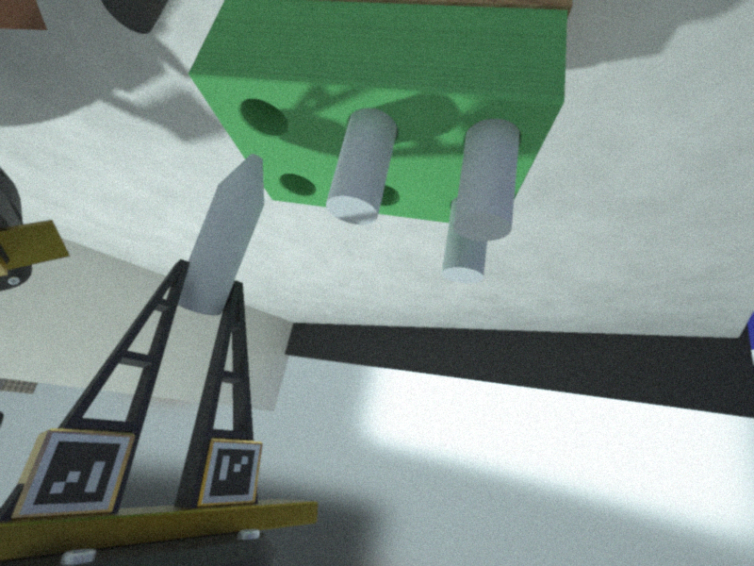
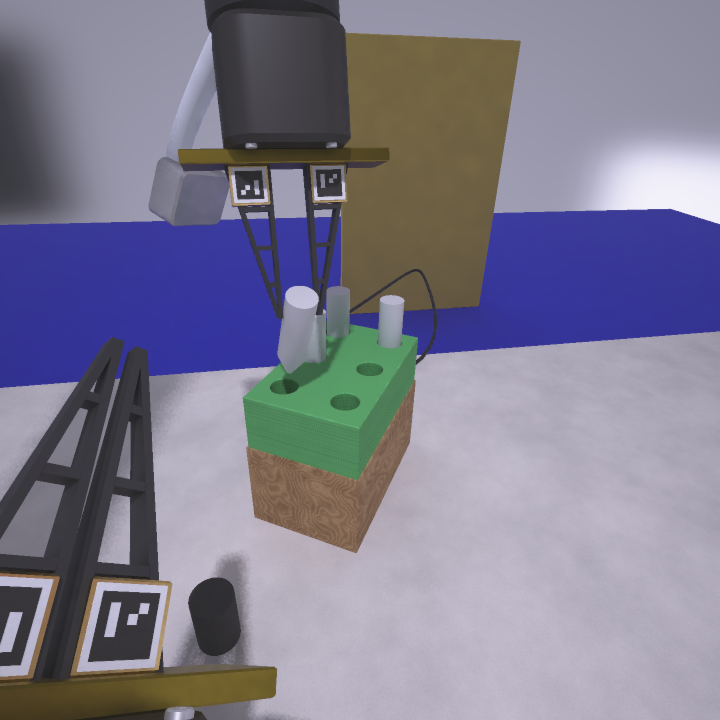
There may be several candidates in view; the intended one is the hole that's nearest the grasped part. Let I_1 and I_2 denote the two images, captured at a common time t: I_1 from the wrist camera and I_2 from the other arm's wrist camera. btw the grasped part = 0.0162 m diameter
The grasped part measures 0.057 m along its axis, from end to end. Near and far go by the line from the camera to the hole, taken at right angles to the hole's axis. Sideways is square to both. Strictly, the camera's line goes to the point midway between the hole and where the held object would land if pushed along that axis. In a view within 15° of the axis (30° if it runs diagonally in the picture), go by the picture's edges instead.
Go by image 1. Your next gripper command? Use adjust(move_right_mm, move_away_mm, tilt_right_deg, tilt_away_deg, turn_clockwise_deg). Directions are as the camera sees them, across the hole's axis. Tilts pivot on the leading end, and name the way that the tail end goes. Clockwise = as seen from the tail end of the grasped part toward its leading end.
adjust(-2.0, -4.2, 1, -22, 0)
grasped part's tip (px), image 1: (257, 156)
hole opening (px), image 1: (264, 119)
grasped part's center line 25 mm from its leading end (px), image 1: (231, 222)
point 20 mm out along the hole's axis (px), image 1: (246, 166)
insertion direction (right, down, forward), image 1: [0.19, -0.93, 0.31]
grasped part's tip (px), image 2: (289, 370)
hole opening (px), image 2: (284, 385)
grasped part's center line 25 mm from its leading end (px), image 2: (294, 341)
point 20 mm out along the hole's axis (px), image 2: (282, 356)
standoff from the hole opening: 12 mm
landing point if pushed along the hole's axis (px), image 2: (290, 388)
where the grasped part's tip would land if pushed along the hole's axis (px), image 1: (267, 129)
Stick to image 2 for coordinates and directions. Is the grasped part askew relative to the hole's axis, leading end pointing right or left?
left
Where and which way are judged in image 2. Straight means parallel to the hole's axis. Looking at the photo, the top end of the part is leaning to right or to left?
right
